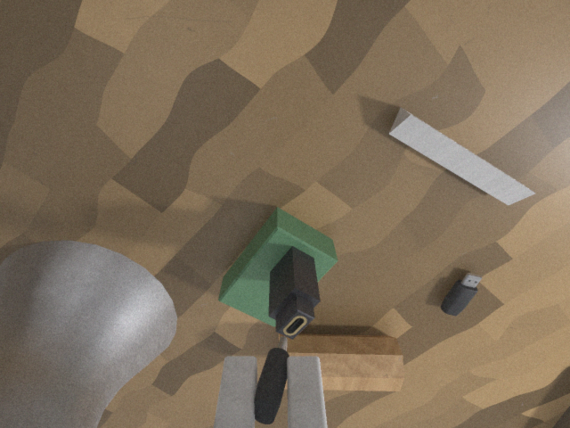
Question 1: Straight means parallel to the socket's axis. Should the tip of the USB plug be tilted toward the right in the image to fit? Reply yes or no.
no
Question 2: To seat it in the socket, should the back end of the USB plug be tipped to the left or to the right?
right
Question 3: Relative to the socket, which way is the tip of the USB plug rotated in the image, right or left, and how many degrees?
Right, 13 degrees
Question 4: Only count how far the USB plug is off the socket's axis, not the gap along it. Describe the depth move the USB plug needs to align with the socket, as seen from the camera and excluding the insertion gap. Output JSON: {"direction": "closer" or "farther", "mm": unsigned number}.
{"direction": "closer", "mm": 4.9}
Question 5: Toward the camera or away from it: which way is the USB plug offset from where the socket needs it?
Away
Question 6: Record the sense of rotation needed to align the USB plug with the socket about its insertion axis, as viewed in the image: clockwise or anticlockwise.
clockwise
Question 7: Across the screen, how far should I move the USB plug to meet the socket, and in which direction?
4.2 mm to the right
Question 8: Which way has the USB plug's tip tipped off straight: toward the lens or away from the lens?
Away from the lens, by 9°.
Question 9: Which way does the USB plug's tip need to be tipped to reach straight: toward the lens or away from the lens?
Toward the lens, by 9°.
